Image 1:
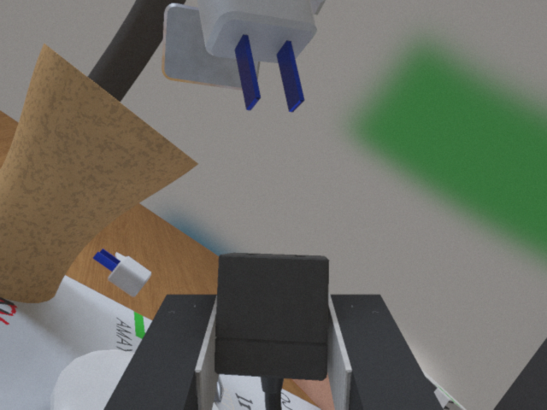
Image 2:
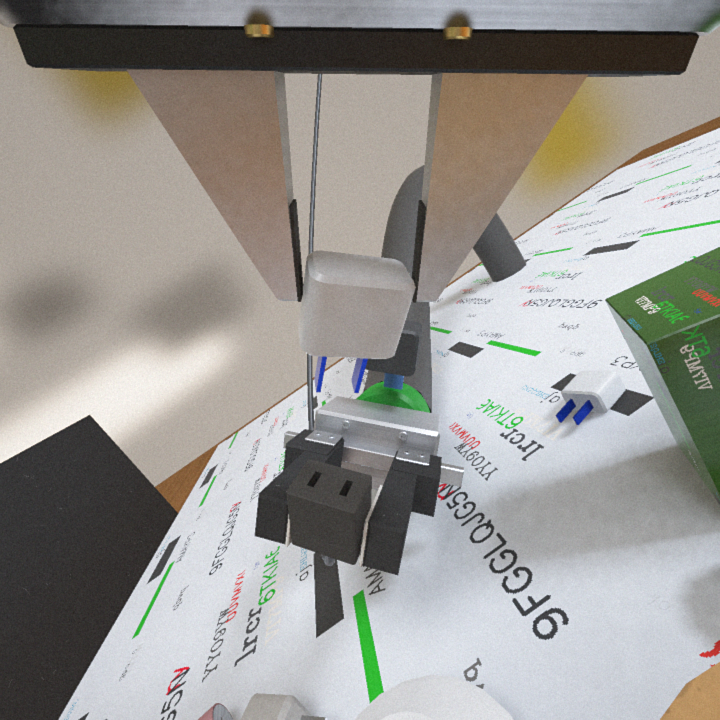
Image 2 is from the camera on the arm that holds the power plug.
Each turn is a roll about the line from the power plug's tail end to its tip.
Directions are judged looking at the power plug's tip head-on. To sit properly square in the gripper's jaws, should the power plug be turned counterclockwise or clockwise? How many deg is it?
counterclockwise, 10 degrees
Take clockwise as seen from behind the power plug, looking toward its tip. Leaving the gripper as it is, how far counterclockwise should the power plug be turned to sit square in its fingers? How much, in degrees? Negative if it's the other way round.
-10
